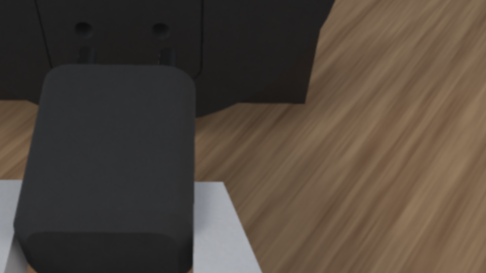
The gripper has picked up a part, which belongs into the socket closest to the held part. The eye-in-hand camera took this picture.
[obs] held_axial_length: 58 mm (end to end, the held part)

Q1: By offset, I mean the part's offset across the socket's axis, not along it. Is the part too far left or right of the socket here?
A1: right
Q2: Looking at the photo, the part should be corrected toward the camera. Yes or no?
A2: No
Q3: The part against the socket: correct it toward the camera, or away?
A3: away
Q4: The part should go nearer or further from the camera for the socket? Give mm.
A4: Further, 1 mm.
